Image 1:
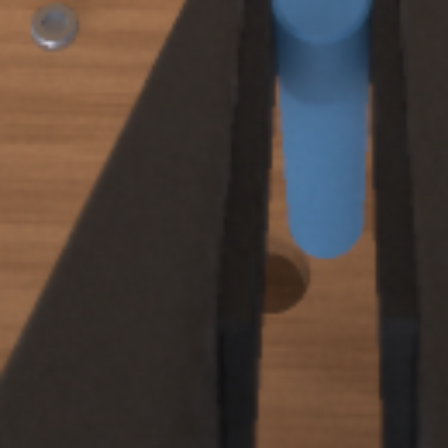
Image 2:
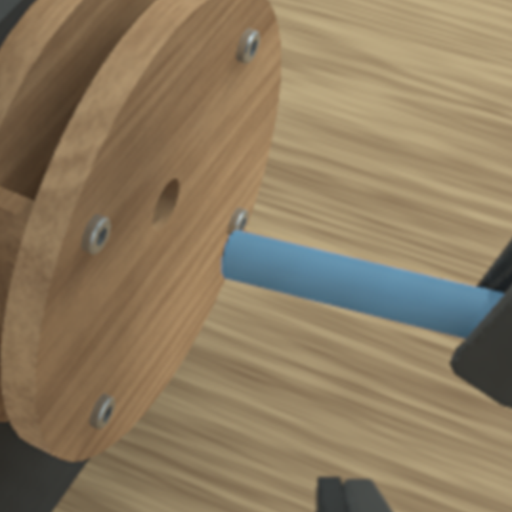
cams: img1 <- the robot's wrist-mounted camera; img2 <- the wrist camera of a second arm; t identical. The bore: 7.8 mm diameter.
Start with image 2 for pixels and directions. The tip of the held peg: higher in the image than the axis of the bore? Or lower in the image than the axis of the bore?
Lower
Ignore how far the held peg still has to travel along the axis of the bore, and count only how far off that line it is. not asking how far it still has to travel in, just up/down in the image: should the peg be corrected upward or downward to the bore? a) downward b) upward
b
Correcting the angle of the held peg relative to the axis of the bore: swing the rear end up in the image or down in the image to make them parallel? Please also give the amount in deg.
Down, 8°
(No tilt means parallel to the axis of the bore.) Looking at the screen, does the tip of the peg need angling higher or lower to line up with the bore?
Higher
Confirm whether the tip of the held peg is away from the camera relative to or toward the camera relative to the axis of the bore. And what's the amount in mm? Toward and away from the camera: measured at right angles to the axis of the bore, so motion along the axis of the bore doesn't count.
Toward, 2.8 mm
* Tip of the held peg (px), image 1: (325, 220)
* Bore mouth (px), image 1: (270, 271)
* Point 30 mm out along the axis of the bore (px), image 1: (298, 120)
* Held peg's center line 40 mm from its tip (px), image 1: (322, 27)
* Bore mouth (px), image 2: (166, 204)
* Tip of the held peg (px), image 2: (229, 253)
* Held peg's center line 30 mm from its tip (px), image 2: (450, 307)
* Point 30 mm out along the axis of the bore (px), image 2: (366, 285)
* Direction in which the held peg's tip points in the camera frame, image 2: [-0.92, -0.20, 0.35]
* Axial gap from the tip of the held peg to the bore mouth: 11.9 mm
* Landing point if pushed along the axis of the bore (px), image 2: (151, 222)
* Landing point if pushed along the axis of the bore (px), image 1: (313, 274)
